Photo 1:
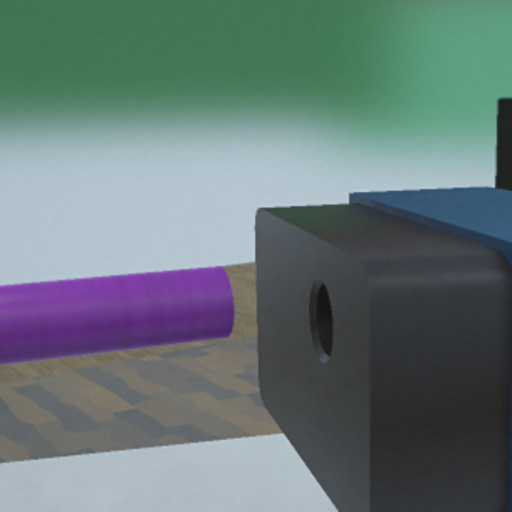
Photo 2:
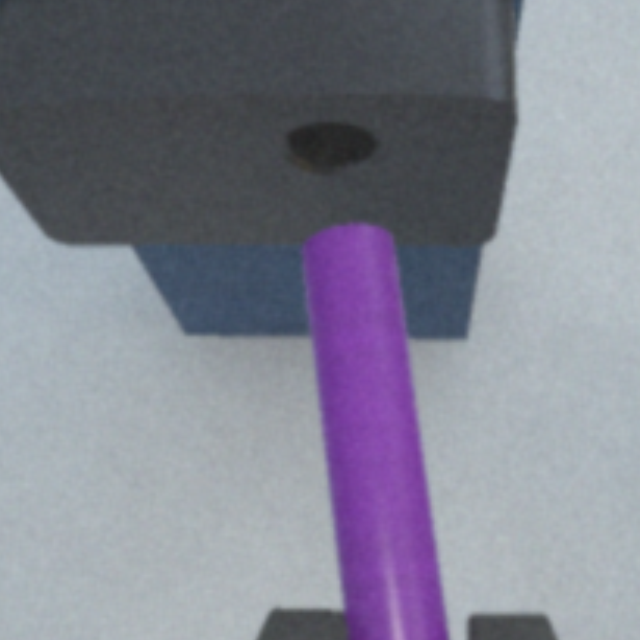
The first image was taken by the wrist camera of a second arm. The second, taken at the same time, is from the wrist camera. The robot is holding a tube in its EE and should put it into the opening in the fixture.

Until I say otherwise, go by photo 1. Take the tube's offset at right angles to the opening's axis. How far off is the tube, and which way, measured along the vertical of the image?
4.2 mm toward the top
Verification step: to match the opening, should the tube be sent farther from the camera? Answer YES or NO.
YES
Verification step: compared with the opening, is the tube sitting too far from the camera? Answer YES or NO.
NO
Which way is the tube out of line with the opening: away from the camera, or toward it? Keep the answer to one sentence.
It is out of line toward the camera.
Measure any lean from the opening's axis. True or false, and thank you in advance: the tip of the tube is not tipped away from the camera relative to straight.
False
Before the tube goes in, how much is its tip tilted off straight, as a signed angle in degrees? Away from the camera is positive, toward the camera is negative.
+9°
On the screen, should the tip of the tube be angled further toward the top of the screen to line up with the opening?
No
